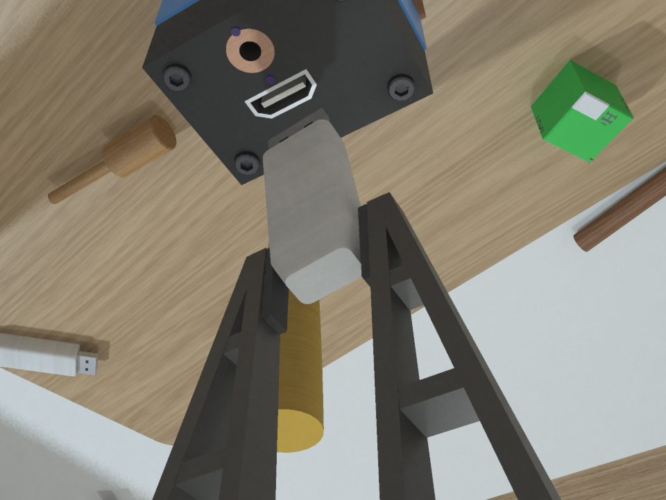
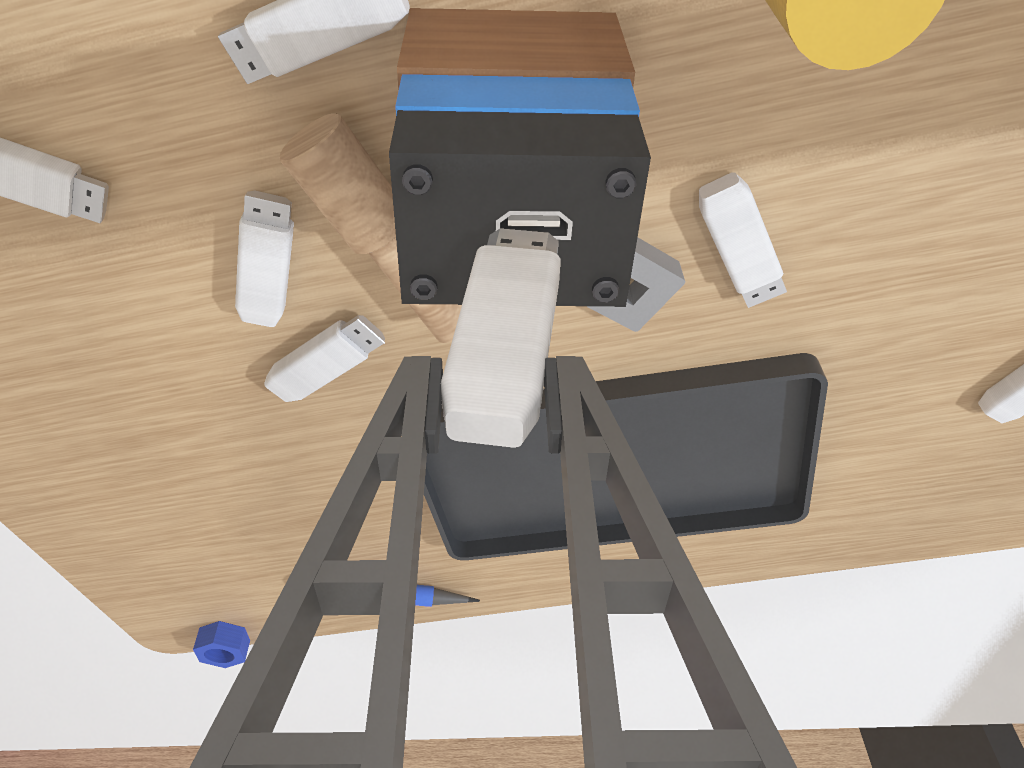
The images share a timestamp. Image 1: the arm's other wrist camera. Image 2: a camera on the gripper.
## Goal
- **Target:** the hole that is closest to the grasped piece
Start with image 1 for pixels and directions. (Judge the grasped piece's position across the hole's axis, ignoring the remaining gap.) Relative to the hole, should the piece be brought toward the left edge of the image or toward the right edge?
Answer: It should be brought toward the left edge.
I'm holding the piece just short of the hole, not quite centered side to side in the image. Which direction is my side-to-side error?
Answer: Rightward.
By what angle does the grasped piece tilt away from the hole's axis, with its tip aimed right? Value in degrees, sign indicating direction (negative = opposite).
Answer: -5
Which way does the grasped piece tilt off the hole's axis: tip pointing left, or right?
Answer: left
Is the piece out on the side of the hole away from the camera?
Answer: Yes
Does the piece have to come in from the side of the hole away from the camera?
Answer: Yes
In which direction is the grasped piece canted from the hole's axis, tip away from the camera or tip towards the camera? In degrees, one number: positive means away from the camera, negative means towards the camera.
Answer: 7
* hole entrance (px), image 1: [283, 97]
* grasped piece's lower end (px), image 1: [300, 131]
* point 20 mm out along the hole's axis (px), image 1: [279, 149]
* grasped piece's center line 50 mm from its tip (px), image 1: [324, 273]
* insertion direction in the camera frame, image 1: [-0.01, -0.69, 0.72]
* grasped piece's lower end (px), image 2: [524, 239]
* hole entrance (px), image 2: [534, 225]
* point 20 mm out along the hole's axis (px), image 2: [537, 280]
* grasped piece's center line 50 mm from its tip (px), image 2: [485, 426]
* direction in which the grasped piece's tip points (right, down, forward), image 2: [0.14, -0.72, 0.68]
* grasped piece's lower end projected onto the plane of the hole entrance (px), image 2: [522, 210]
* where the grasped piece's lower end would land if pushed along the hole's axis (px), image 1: [301, 103]
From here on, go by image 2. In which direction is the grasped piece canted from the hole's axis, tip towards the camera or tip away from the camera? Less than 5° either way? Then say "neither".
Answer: neither
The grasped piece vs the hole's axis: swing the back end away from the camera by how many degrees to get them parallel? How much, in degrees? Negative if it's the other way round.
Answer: -2
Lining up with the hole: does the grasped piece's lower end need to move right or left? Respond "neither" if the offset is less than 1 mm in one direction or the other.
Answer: right
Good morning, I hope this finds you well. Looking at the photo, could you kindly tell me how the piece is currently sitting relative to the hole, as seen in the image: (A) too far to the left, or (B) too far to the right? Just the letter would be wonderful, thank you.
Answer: A
